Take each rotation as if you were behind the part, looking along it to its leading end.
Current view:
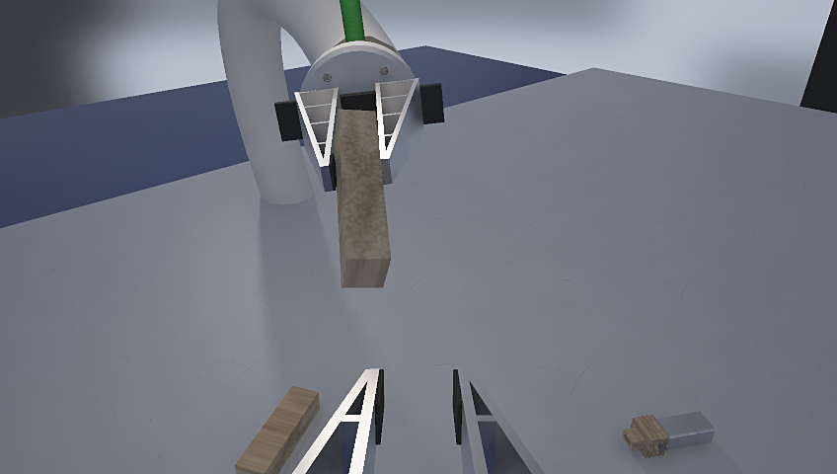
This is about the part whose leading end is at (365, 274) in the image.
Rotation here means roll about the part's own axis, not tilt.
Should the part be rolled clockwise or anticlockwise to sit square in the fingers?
clockwise
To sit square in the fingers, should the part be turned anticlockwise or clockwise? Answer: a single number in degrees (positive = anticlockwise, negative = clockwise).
-14
